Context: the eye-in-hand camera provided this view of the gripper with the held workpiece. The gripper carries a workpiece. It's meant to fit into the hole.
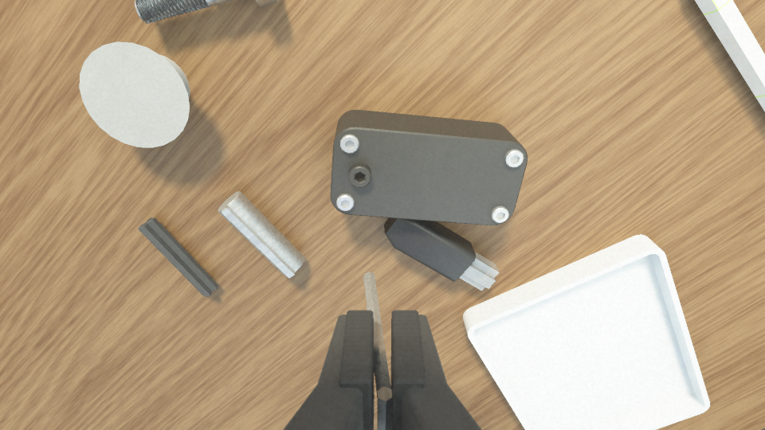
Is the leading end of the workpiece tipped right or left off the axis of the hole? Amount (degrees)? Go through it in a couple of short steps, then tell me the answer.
Leading end at (368, 275)
30 mm back along its center line: (381, 372)
If it were straight, that would be at (370, 363)
The difference has a component of 11.6 px right
At about 4.94 px/mm, that's 11.6 / 4.94 = 2.3 mm
Its back end leans asin(2.3 / 30) = 4° that way, so its leading end points left
So: 4° left
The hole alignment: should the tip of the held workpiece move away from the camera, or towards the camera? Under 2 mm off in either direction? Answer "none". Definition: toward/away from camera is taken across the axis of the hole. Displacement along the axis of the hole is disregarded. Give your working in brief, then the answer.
Leading end at (368, 275), hole at (359, 177)
Gap along the axis ≈ 44.5 mm
Pushed straight in, it lands at (367, 200)
Its miss has a component of 23.2 px away from the camera
Scale that way ≈ 2.67 px/mm
Offset = 23.2 / 2.67 = 8.7 mm
So: Towards
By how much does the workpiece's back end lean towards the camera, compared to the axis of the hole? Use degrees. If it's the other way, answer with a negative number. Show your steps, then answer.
Leading end at (368, 275)
30 mm back along its center line: (381, 372)
If it were straight, that would be at (370, 363)
The difference has a component of 10.4 px away from the camera
At about 3.6 px/mm, that's 10.4 / 3.6 = 2.9 mm
Its back end leans asin(2.9 / 30) = 6° that way, so its leading end points towards the camera
So: -6
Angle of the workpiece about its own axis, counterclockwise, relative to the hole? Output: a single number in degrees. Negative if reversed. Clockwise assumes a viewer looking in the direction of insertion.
6
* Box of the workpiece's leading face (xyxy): [363, 271, 374, 280]
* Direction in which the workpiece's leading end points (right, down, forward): [-0.11, -0.55, 0.83]
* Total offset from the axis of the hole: 9.1 mm
